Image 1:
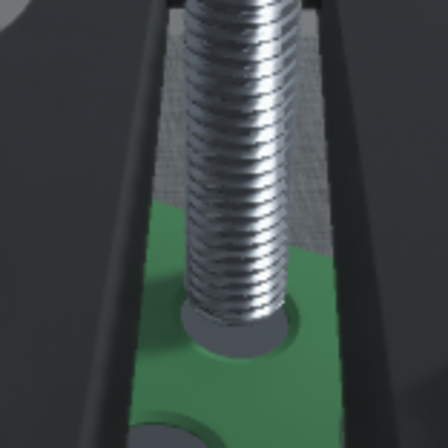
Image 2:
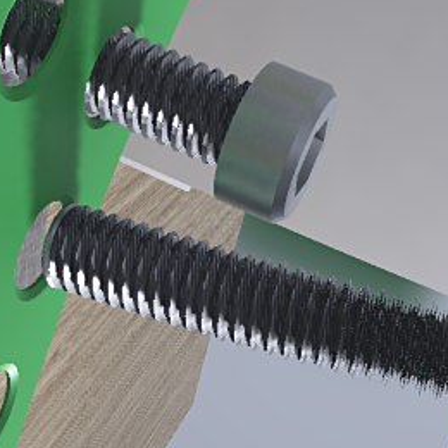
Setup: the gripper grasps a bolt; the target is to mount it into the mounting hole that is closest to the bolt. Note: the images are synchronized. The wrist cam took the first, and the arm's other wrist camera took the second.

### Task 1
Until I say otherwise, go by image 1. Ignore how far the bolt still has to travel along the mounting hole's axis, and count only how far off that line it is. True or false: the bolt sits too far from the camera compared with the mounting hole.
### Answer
True
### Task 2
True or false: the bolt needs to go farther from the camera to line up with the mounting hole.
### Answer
False
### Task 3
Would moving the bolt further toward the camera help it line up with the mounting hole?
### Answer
Yes
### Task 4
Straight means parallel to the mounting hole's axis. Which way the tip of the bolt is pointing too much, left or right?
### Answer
It points too much to the right.
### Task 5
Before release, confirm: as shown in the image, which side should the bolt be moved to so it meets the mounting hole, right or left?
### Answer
Right
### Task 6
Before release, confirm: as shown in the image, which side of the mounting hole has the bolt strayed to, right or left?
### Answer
Left
